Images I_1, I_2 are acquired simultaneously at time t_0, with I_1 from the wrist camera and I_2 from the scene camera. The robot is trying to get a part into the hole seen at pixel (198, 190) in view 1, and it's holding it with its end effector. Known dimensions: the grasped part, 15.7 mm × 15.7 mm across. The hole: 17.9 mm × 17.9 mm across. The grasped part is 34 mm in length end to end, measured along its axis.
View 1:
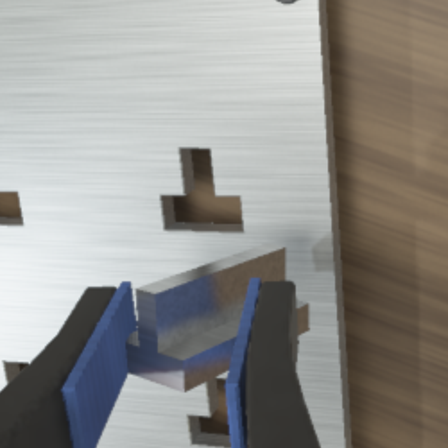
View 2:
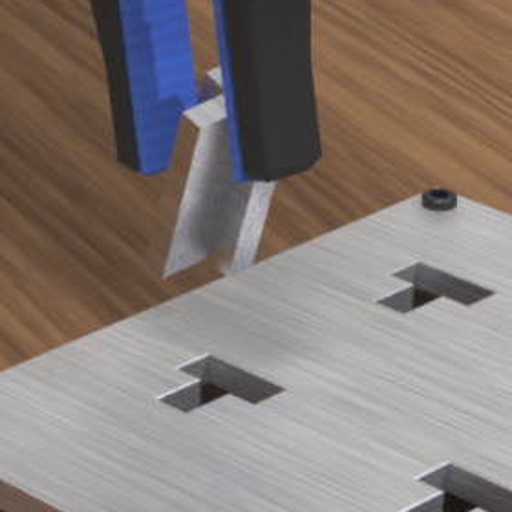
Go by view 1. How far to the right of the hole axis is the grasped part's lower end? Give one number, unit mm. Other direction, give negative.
+21.0
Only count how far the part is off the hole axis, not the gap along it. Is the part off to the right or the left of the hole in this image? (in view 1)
The right
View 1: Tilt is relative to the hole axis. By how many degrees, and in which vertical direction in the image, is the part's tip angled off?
4° down
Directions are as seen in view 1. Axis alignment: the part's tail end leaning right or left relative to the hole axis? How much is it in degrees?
left, 20°
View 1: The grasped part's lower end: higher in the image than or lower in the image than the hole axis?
lower
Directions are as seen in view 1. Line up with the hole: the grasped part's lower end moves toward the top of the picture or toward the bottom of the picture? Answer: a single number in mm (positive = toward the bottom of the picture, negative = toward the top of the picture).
-13.6
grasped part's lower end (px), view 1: (276, 284)
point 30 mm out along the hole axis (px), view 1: (130, 237)
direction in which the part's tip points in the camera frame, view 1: [0.58, -0.21, 0.79]
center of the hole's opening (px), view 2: (210, 387)
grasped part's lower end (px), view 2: (187, 254)
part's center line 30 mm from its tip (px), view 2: (222, 121)
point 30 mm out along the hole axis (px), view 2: (212, 221)
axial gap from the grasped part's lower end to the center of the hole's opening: 12.6 mm
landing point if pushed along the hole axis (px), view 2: (187, 321)
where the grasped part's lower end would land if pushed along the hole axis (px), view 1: (296, 261)
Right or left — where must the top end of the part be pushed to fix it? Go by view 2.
It must be pushed to the left.
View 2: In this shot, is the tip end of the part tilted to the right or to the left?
It's tilted to the left.
